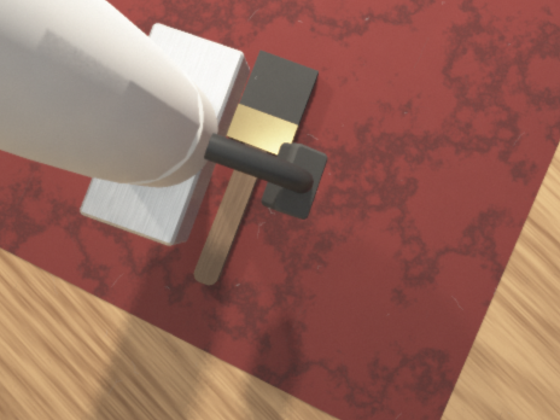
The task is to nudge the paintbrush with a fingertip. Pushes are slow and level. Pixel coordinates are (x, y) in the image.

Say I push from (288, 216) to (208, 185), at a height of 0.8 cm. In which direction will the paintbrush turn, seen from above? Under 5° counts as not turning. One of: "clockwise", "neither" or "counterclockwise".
clockwise

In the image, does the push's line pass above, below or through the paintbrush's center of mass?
Below it

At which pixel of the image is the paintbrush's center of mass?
(256, 146)

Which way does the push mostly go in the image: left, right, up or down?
left
